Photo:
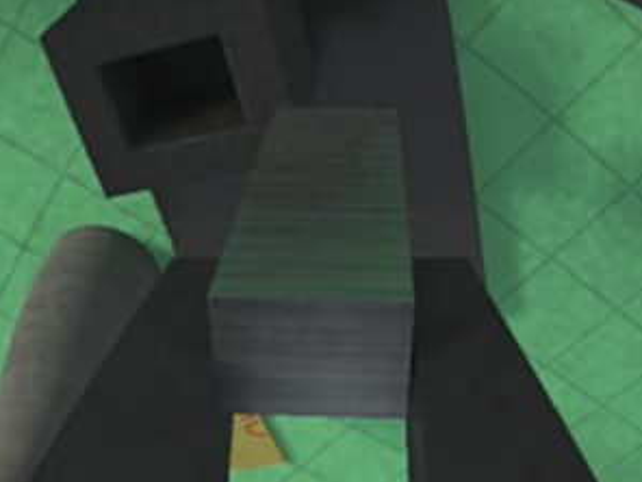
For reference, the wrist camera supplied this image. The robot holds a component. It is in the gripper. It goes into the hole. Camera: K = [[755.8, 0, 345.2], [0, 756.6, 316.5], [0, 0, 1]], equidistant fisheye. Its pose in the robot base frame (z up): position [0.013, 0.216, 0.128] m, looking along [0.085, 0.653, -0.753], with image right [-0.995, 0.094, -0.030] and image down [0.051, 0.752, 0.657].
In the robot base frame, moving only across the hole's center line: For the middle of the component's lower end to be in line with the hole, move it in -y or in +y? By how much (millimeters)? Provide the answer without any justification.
8 mm -y
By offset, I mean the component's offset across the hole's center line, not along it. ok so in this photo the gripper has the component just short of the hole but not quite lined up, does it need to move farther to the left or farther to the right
farther to the left
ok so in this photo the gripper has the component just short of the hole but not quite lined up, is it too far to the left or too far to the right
too far to the right
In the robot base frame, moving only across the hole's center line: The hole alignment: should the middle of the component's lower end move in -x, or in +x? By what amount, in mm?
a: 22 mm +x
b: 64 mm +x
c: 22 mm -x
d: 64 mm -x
a
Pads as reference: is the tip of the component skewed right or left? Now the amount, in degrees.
2° right
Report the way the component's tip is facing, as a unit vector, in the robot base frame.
[0.01, 0.13, -0.99]
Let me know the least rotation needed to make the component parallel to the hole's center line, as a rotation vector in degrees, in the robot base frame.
[-7, 1, 0]
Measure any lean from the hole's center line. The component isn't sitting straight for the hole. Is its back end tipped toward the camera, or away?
Toward
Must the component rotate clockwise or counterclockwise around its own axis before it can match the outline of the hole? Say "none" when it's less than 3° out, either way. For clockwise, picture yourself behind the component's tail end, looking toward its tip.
counterclockwise
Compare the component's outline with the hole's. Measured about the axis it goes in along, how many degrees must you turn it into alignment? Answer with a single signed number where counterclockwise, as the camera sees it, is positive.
+12 degrees
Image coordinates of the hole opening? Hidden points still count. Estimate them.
(172, 97)
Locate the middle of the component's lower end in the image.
(336, 149)
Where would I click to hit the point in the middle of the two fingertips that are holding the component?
(320, 284)
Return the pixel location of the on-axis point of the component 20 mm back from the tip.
(328, 215)
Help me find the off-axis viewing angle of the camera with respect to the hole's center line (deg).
28
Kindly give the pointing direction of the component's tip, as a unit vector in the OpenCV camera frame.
[0.03, -0.56, 0.83]
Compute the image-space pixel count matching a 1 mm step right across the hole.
7.2
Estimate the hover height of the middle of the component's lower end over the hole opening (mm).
5
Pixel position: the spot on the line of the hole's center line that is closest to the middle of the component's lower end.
(163, 113)
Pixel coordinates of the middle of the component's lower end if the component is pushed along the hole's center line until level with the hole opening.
(337, 131)
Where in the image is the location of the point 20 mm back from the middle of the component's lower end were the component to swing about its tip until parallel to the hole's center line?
(328, 236)
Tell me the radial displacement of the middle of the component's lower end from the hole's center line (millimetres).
23
